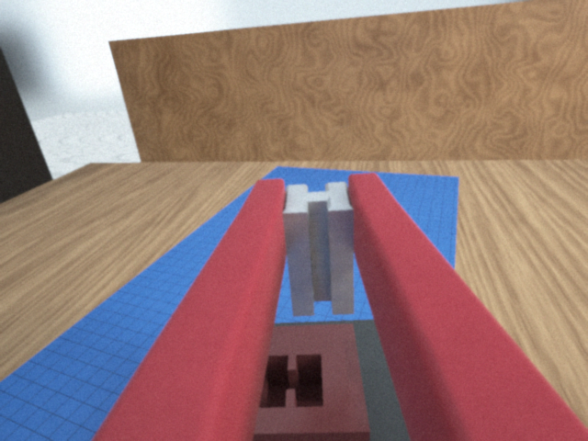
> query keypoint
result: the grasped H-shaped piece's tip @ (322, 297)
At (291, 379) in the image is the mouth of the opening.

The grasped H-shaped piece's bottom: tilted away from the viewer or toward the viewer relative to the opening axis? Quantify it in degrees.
0°

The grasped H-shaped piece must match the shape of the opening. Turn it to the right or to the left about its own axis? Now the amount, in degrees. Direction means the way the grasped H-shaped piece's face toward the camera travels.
0°

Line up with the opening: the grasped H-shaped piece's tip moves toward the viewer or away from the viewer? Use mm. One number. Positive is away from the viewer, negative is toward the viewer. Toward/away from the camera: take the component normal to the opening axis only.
-9

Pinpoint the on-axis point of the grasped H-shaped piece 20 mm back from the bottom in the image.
(319, 252)

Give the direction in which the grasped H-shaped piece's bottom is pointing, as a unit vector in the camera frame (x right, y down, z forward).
[0.08, 0.89, 0.45]

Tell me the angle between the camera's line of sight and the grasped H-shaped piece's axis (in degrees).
51

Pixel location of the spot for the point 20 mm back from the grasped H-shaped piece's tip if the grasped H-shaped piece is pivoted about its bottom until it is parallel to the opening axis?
(319, 252)

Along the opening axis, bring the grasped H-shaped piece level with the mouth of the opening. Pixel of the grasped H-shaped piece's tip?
(325, 357)
